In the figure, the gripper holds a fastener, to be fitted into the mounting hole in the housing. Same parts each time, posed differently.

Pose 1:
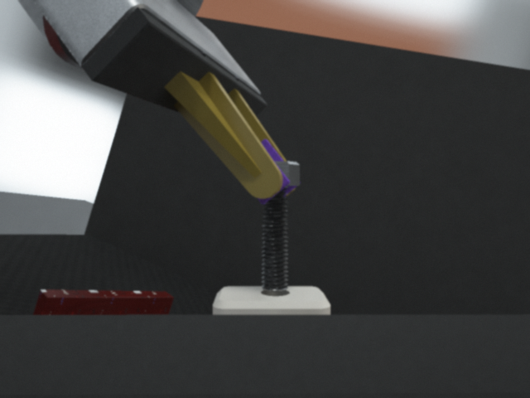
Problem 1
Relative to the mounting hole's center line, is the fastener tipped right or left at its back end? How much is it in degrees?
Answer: 0°
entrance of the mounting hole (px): [275, 292]
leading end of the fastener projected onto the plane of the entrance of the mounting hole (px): [274, 292]

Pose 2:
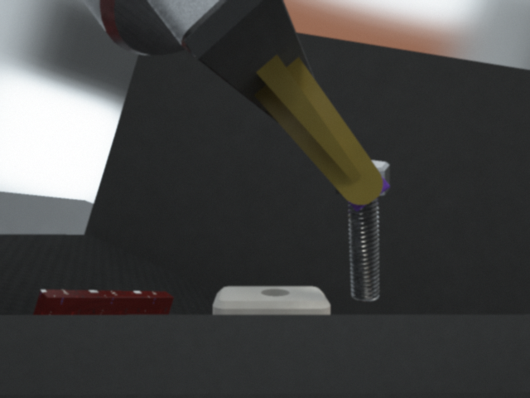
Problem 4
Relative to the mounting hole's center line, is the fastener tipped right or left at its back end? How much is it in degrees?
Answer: left, 3°
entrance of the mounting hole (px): [275, 292]
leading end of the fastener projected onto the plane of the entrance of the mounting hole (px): [365, 299]

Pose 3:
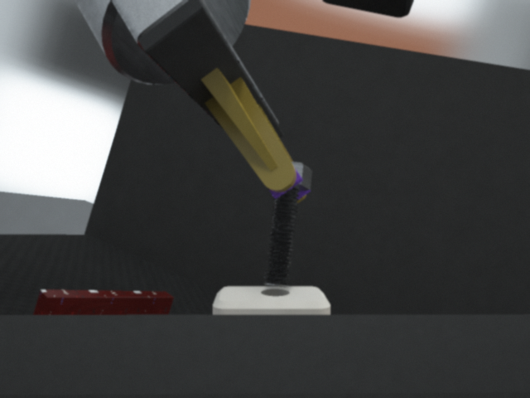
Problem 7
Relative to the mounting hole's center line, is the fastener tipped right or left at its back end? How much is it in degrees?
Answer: right, 6°
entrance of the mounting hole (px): [275, 292]
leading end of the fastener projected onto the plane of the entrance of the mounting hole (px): [276, 291]

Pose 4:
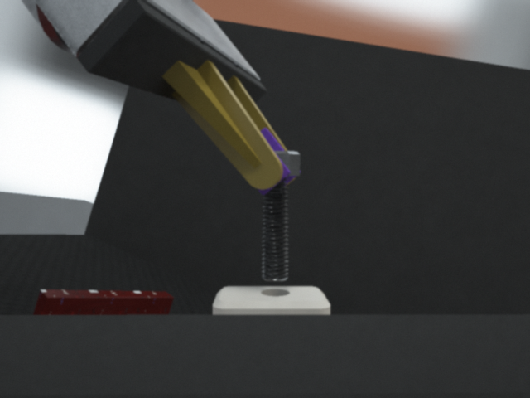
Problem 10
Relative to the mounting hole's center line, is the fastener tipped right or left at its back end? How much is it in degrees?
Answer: 0°
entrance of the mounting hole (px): [275, 292]
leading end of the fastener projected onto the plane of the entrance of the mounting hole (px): [275, 292]

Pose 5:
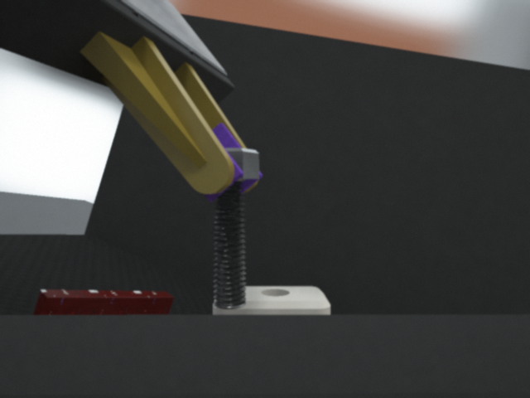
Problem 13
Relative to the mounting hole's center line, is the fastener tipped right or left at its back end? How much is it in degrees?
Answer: 0°
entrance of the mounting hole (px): [275, 292]
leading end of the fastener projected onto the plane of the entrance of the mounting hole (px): [230, 316]
